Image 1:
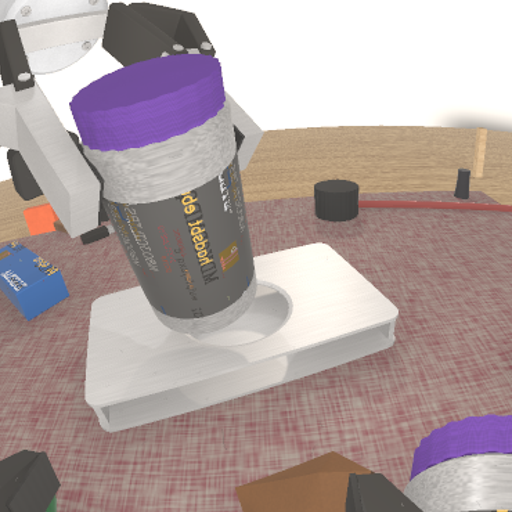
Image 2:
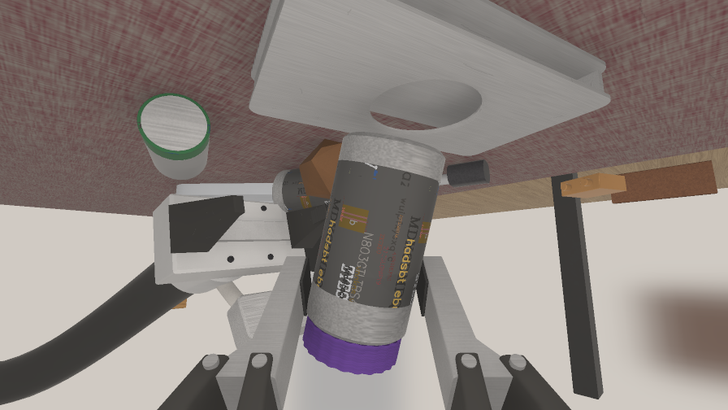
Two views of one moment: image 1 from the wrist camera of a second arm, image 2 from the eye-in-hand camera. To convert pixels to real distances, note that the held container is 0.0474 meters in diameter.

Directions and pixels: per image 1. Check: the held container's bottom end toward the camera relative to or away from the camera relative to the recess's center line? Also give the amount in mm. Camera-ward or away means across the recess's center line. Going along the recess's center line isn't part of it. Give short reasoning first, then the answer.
Image 1: leading end at (204, 291), recess at (235, 309)
Image 2: leading end at (394, 145), recess at (424, 111)
Let g be the gap along the axis, d the offset away from image 1's camera, and s the offset to the right in image 1
s ≈ -12.6 mm
In image 1 it looks 9.8 mm out along the axis: 0.82 g + 0.56 d + 0.02 s = 9.8
In image 2 it looks 13.6 mm out along the axis: 0.9 g - 0.3 d + 0.31 s = 13.6
Solving: g = 17.1 mm, d = -7.1 mm
So: Toward, 7.1 mm
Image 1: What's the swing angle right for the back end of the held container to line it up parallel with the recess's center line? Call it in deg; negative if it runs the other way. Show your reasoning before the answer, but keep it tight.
Leading end at (204, 291)
50 mm back along its center line: (175, 200)
If it were straight, that would be at (183, 182)
The difference has a component of 8.4 px left
At about 2.72 px/mm, that's 8.4 / 2.72 = 3.1 mm
Its back end leans asin(3.1 / 50) = 4° that way, so its leading end points right
So: 4
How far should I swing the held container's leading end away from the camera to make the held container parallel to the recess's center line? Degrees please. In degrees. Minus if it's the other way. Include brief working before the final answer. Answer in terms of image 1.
If it were straight, the held container would be seen about 59° from end-on
It's seen about 42° from end-on
Its back end leans 59 - 42 = 17° toward the camera, so its leading end points away from the camera
So: -17
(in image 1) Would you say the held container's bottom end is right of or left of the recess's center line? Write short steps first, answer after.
Leading end at (204, 291), recess at (235, 309)
Gap along the axis ≈ 17.1 mm
Pushed straight in, it lands at (210, 322)
Its miss has a component of 26.6 px left
Scale that way ≈ 2.11 px/mm
Offset = 26.6 / 2.11 = 12.6 mm
So: Left
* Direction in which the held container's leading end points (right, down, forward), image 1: [0.04, 0.61, 0.79]
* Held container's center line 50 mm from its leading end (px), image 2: (371, 251)
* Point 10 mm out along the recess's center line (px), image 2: (424, 131)
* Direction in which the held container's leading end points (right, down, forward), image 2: [0.22, -0.98, -0.04]
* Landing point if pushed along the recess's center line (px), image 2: (393, 110)
